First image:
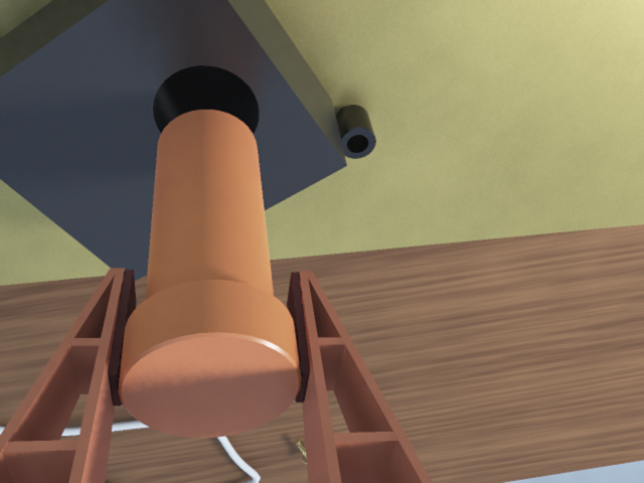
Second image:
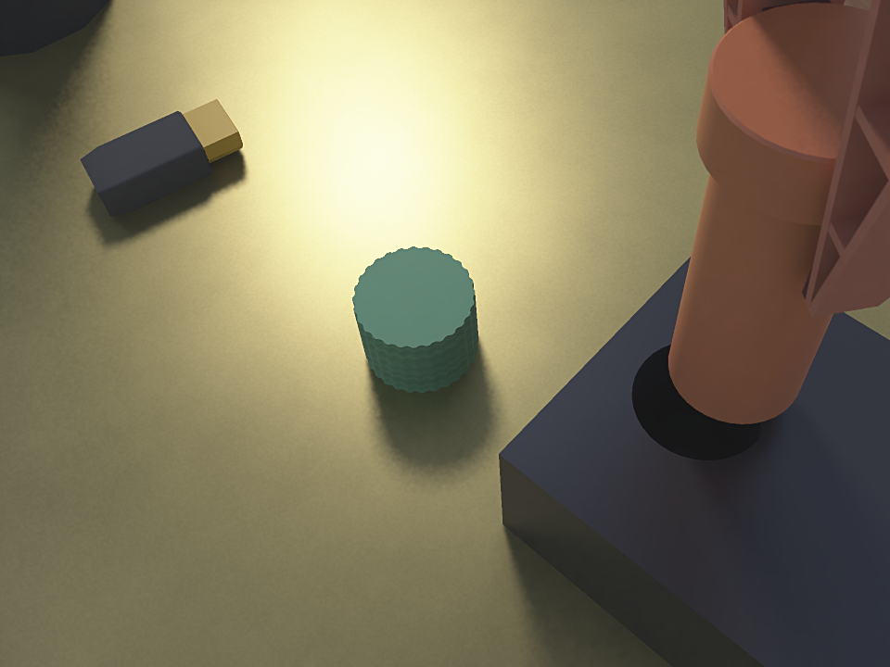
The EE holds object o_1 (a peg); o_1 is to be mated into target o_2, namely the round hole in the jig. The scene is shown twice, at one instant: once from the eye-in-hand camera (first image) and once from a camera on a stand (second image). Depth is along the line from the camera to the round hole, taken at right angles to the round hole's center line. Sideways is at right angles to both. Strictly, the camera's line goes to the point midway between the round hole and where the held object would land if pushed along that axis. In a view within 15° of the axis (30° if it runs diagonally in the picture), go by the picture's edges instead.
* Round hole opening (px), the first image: x=206, y=113
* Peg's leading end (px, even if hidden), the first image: x=207, y=147
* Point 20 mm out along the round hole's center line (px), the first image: x=204, y=157
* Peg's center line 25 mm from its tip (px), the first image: x=208, y=209
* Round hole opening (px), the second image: x=700, y=398
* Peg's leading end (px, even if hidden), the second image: x=732, y=372
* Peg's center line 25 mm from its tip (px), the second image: x=757, y=296
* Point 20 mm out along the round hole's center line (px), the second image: x=716, y=346
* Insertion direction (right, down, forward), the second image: [0.07, 0.54, 0.84]
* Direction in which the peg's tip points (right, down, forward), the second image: [0.06, 0.57, 0.82]
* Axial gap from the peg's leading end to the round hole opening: 7.7 mm
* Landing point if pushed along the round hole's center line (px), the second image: x=726, y=391
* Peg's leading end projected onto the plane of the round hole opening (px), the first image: x=208, y=131

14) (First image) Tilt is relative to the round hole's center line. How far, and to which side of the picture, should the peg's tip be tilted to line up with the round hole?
2° to the right

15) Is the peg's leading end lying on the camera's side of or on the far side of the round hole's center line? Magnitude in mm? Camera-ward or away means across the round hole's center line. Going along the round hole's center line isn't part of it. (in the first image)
5.4 mm to the far side

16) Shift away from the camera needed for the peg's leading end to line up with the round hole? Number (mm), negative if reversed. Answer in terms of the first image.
-5.4

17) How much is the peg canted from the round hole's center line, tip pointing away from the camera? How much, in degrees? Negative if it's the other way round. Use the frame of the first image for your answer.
-1

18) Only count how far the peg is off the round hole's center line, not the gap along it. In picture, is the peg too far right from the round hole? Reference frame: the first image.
Yes

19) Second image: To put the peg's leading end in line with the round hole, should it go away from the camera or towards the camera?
Towards

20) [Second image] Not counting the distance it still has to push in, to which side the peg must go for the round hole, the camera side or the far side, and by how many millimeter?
To the camera side, 3.3 mm.
